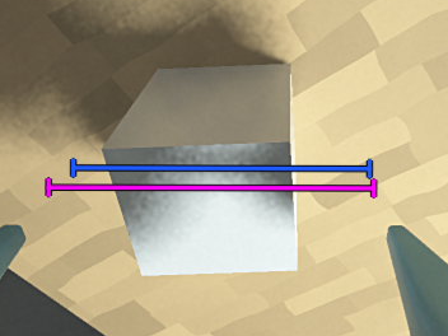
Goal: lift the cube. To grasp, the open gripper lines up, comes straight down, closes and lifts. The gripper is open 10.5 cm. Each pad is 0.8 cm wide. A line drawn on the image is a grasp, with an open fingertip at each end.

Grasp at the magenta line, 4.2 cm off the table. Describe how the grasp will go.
It's held firmly, and lifts cleanly.
